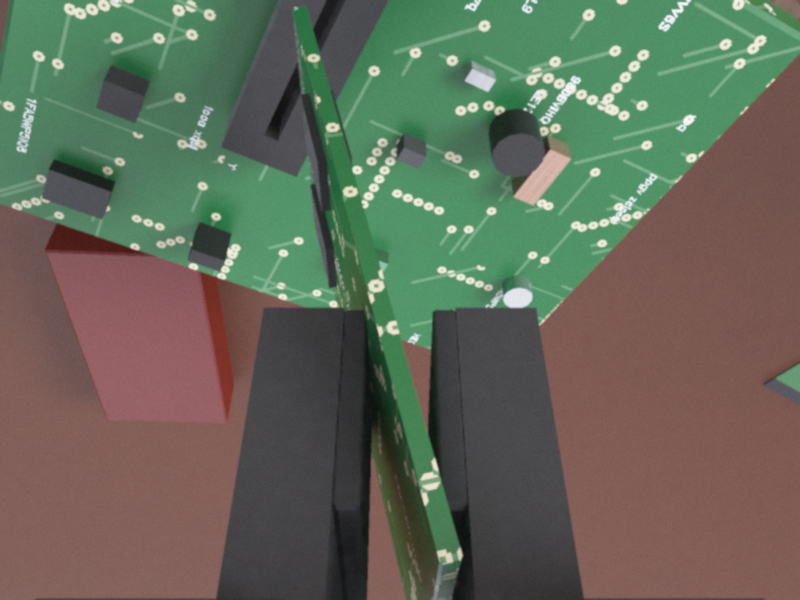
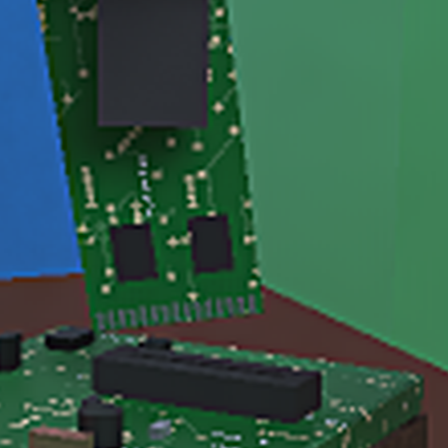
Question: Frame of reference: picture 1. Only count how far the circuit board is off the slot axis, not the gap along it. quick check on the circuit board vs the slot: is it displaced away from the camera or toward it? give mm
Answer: away from the camera, 5.1 mm
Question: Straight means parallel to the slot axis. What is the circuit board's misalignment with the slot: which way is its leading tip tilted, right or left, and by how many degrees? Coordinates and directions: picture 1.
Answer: Left, 15 degrees
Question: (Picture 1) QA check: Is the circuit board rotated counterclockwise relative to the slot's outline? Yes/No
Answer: Yes
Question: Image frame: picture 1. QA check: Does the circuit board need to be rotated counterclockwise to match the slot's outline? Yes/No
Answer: No
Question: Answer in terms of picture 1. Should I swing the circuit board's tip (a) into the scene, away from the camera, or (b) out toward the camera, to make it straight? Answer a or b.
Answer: a
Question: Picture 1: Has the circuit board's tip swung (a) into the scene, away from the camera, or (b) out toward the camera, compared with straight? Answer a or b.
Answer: b
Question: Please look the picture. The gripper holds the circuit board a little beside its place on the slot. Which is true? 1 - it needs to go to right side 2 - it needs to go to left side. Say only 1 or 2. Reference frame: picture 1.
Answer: 2
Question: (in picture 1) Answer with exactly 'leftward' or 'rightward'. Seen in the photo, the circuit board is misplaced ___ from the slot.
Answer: rightward
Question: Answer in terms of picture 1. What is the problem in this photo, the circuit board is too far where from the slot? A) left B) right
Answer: B
